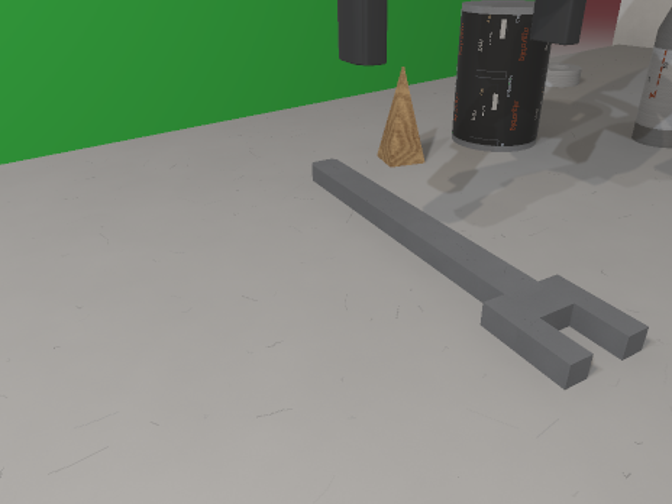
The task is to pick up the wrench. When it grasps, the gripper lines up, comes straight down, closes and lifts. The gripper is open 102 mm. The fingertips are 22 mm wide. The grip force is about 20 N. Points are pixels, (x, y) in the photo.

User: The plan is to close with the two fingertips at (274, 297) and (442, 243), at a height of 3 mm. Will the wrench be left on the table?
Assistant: Yes
